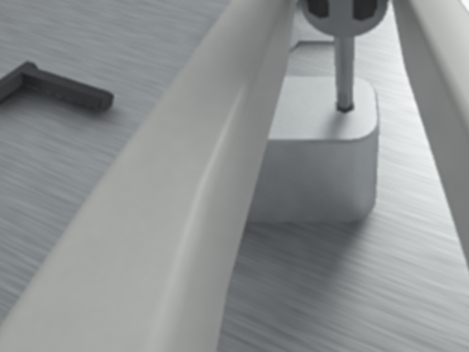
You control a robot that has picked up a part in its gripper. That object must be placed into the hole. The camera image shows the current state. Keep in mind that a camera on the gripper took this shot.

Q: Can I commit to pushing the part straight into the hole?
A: Not yet. Tilt the part's back end 22 degrees further from the camera, pivoting on its leading end. Turn it 17 degrees clockwise, as seen from its back end. Then push it straight in.
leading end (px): [344, 100]
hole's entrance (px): [344, 105]
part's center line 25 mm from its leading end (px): [344, 58]
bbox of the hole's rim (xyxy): [336, 99, 352, 112]
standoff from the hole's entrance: 2 mm
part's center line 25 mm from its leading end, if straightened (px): [344, 32]
